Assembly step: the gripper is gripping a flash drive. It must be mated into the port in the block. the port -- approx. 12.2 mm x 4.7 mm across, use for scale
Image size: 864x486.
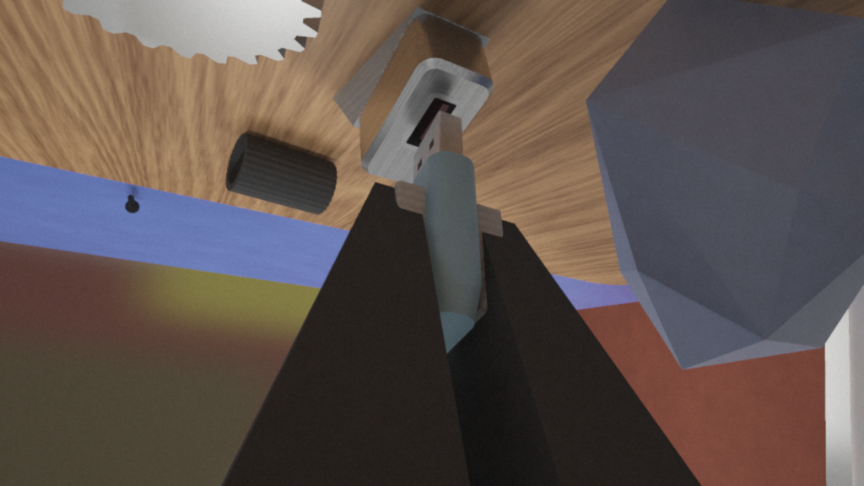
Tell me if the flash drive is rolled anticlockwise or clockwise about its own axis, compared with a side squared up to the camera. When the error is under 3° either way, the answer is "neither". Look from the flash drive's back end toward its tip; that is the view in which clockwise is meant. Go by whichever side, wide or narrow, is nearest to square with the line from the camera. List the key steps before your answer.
Across its tip, its midline runs from [425, 133] to [448, 140]
Square to the camera, that would run from [424, 137] to [449, 137]
So it's rolled about 25° clockwise
=> clockwise

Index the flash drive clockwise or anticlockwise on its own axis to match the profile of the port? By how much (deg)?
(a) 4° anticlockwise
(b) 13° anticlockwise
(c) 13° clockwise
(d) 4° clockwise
d

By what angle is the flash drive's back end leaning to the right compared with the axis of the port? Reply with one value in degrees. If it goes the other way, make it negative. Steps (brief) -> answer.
Tip at [437, 137]
30 mm back along its center line: [438, 269]
If it were straight, that would be at [459, 271]
The difference has a component of 20.3 px to the left
At about 6.53 px/mm, that's 20.3 / 6.53 = 3.1 mm
Its back end leans asin(3.1 / 30) = 6° that way, so its tip points to the right
=> -6

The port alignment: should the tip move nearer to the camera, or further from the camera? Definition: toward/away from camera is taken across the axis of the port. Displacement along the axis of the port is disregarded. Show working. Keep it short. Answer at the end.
Tip at [437, 137], port at [430, 124]
Gap along the axis ≈ 4.3 mm
Pushed straight in, it lands at [434, 121]
Its miss has a component of 2.5 px nearer to the camera
Scale that way ≈ 3.99 px/mm
Offset = 2.5 / 3.99 = 0.6 mm
=> further
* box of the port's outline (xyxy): [405, 96, 457, 149]
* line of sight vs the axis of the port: 42°
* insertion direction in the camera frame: [-0.11, -0.80, 0.59]
